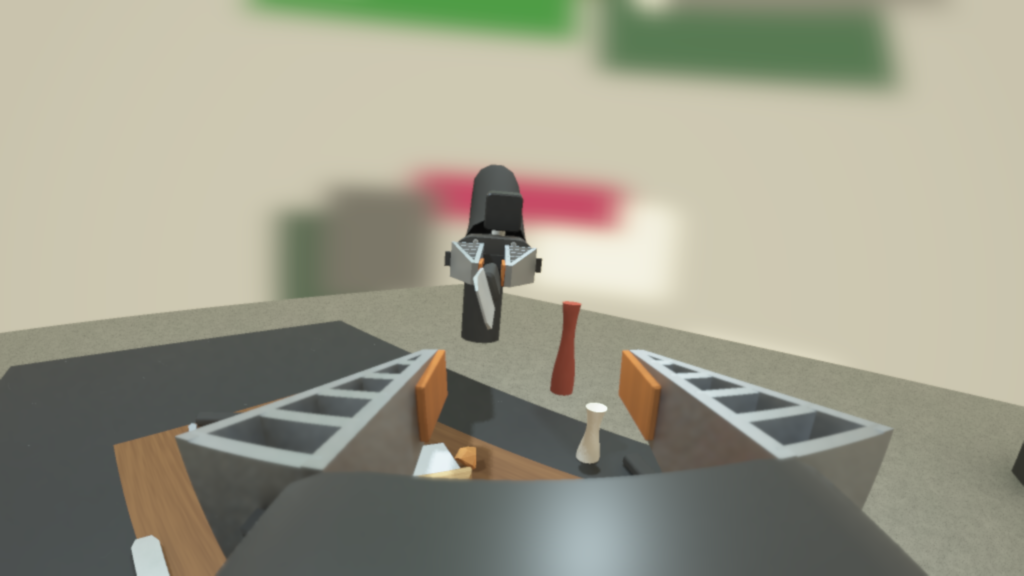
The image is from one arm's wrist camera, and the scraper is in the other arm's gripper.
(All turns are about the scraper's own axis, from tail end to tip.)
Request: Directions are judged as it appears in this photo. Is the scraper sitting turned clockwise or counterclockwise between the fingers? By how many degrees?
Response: 20 degrees counterclockwise
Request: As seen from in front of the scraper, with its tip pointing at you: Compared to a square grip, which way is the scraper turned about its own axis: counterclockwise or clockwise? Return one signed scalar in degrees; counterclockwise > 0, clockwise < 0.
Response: 20
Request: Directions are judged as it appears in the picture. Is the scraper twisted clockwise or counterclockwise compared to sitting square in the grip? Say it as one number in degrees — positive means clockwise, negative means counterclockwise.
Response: -20
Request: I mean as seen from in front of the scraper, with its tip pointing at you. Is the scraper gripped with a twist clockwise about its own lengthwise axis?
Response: no
